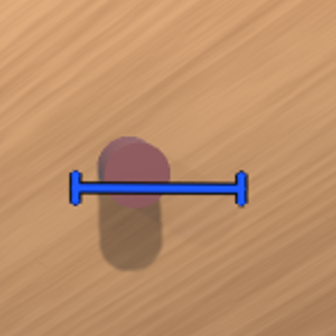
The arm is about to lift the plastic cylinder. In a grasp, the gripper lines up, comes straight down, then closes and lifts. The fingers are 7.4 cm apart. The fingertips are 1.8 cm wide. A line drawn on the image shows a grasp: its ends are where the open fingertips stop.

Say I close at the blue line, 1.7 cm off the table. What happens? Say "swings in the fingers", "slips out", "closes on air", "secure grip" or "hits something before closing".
secure grip
